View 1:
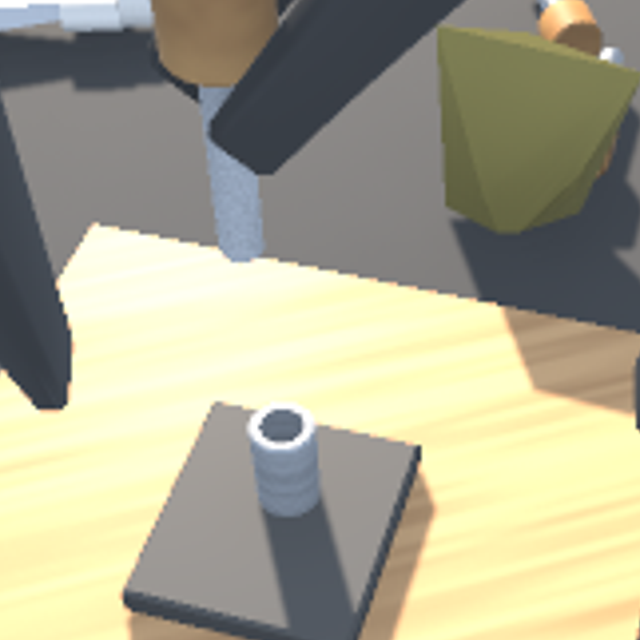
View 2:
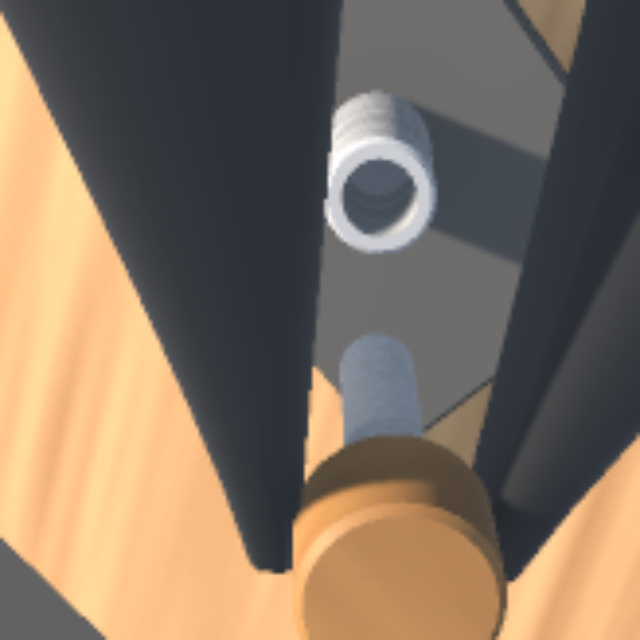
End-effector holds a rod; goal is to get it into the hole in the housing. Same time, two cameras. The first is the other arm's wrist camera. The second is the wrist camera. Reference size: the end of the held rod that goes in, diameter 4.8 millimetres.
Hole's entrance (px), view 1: (281, 425)
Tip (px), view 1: (241, 248)
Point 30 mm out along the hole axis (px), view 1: (261, 239)
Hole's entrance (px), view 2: (379, 198)
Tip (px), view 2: (376, 369)
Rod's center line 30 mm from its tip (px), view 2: (398, 588)
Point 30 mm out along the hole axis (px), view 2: (386, 340)
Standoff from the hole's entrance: 29.4 mm
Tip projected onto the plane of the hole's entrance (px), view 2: (371, 226)
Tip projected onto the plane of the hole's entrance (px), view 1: (265, 429)

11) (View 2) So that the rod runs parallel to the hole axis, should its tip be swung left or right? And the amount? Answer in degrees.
Right, 1°
